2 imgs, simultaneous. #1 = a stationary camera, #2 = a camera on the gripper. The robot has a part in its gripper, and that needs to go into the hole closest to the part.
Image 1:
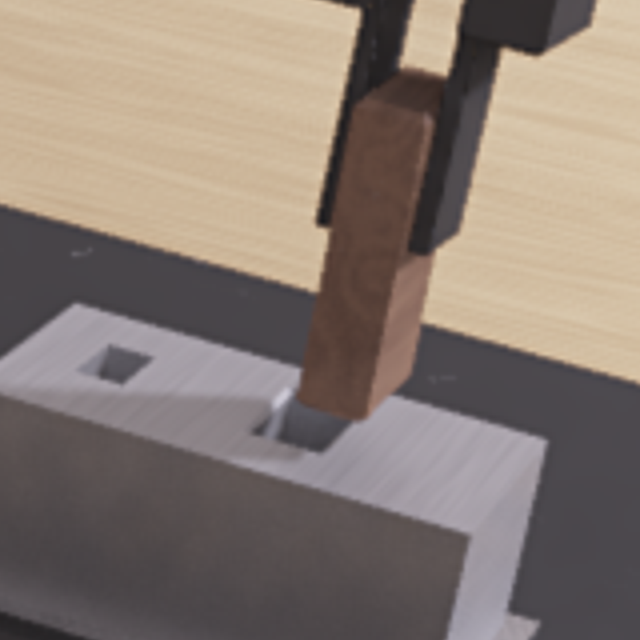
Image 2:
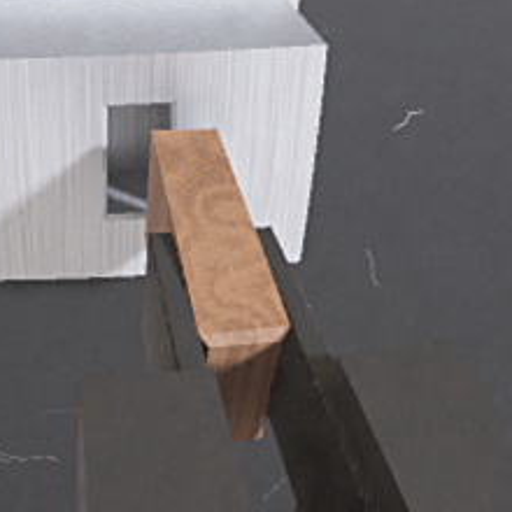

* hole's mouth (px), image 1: (305, 420)
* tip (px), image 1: (352, 393)
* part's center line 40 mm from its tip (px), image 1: (402, 150)
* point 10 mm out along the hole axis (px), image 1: (318, 360)
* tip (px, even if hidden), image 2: (178, 181)
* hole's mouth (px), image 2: (139, 163)
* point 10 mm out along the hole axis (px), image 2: (145, 193)
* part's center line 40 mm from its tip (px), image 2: (221, 344)
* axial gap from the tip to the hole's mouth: 6 mm
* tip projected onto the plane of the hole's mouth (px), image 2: (173, 162)
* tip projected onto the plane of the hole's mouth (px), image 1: (343, 431)
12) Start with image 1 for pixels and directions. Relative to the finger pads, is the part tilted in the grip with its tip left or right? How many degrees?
0°
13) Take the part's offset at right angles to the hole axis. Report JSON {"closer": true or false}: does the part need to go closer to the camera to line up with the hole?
{"closer": false}
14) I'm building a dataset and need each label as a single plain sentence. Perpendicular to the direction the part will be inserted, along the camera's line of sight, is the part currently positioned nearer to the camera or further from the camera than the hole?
It is positioned nearer to the camera.
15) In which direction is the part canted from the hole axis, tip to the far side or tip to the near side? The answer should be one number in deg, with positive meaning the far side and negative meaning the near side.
+3
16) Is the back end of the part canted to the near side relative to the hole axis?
yes
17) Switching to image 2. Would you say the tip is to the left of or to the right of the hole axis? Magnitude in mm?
right, 6 mm
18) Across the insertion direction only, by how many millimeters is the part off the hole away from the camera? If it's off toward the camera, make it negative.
+2 mm
